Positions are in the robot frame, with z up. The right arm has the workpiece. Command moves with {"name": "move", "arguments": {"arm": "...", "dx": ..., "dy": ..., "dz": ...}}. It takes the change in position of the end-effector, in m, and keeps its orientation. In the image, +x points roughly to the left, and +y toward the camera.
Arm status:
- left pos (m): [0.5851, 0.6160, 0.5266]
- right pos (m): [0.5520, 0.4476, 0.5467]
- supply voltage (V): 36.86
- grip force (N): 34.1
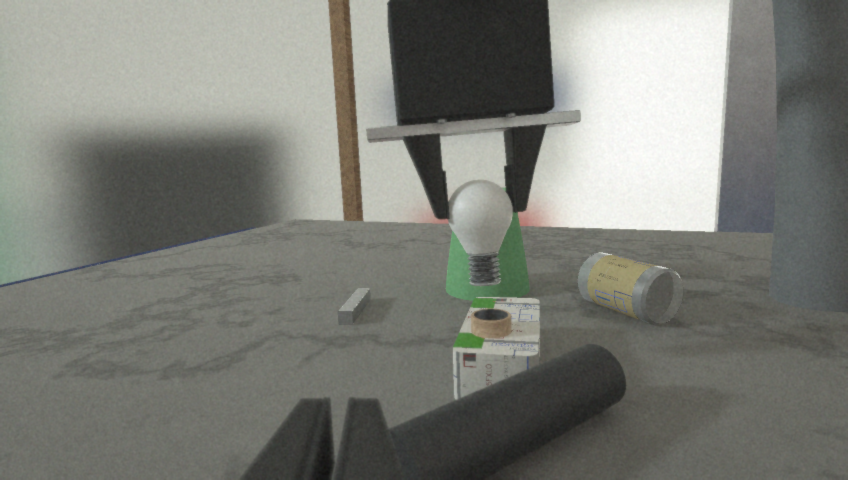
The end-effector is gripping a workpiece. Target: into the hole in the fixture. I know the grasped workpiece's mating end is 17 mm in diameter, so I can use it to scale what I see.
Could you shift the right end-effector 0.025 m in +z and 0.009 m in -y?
{"name": "move", "arguments": {"arm": "right", "dx": 0.0000, "dy": -0.0090, "dz": 0.0250}}
